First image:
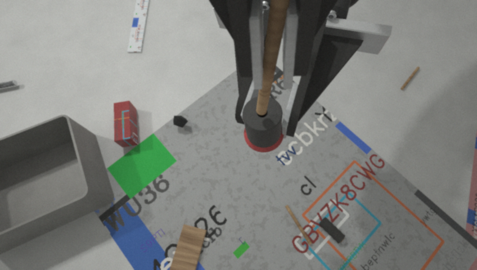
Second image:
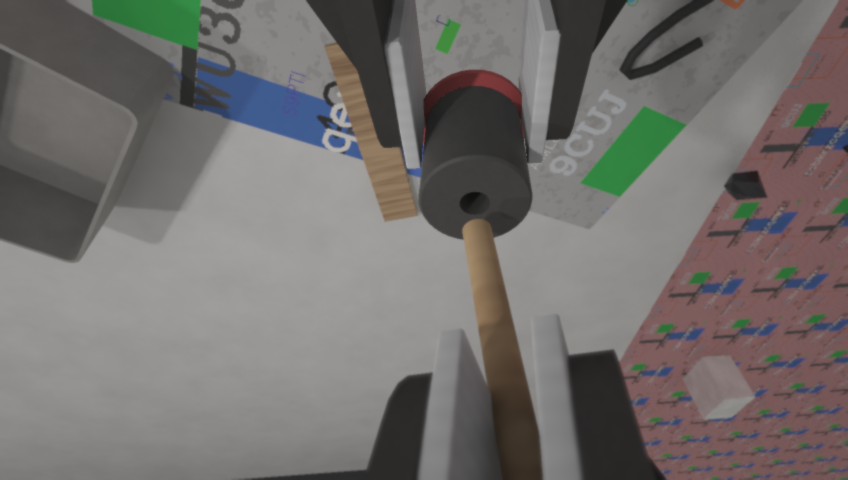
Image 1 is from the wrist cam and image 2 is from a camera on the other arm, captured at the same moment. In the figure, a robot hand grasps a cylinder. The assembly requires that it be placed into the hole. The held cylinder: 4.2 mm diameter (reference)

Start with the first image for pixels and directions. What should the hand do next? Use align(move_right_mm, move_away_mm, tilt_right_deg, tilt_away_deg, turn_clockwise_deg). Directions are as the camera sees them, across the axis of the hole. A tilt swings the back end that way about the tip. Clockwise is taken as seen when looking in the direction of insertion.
align(0.3, 1.3, -7, 0, 0)
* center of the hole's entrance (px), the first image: (262, 112)
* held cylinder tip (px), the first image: (261, 110)
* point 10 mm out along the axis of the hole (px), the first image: (261, 100)
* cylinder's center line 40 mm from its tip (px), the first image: (274, 33)
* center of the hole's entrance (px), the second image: (474, 203)
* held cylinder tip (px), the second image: (476, 230)
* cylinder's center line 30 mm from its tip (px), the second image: (517, 438)
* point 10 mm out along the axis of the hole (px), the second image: (476, 253)
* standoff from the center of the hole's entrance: 4.3 mm
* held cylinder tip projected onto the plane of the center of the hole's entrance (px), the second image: (476, 209)
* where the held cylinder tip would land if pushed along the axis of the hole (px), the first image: (261, 115)
